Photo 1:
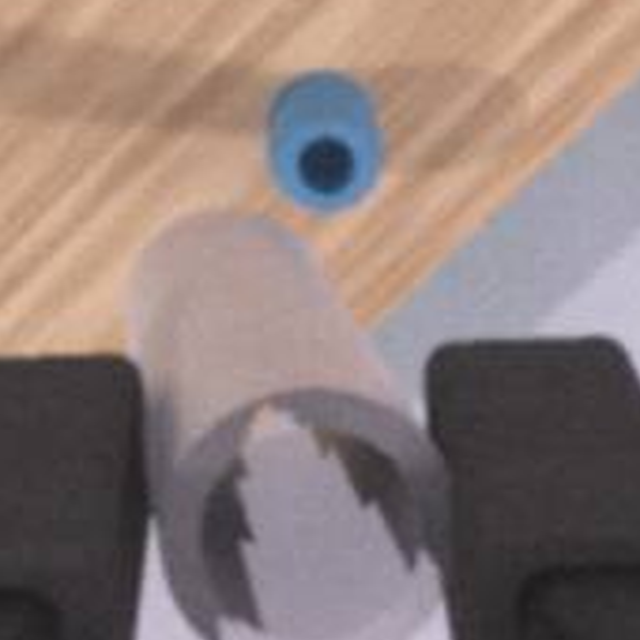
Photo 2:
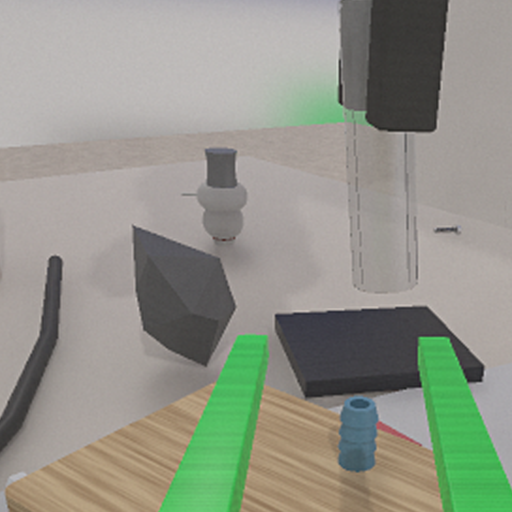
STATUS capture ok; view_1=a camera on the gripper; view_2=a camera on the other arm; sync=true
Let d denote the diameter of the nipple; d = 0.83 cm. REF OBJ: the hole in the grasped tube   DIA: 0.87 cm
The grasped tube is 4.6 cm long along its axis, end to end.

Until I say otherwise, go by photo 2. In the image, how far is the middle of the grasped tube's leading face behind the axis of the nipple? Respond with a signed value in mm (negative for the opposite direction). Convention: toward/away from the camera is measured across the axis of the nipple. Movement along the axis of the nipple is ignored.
-5.9

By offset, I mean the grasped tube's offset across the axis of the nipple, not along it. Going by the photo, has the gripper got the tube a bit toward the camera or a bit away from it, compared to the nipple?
A bit toward the camera, 5.9 mm.

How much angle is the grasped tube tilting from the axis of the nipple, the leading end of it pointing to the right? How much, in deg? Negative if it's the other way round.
+6

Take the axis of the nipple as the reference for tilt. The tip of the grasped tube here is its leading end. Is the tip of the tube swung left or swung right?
It's swung right.

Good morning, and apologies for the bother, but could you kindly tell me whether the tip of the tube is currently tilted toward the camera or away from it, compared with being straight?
Toward

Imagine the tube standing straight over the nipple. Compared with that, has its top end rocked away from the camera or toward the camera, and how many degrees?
Away from the camera, 4 degrees.
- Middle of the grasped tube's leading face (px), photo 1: (225, 308)
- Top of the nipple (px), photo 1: (326, 165)
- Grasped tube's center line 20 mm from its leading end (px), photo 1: (255, 386)
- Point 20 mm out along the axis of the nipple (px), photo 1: (334, 238)
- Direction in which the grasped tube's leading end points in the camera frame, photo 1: [-0.15, -0.27, 0.95]
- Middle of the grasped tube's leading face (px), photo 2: (385, 284)
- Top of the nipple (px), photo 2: (359, 403)
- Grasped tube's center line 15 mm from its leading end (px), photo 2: (382, 200)
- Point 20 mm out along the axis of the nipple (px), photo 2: (365, 313)
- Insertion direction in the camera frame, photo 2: [-0.07, 0.89, 0.46]
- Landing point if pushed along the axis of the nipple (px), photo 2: (375, 419)
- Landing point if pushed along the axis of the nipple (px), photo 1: (232, 193)
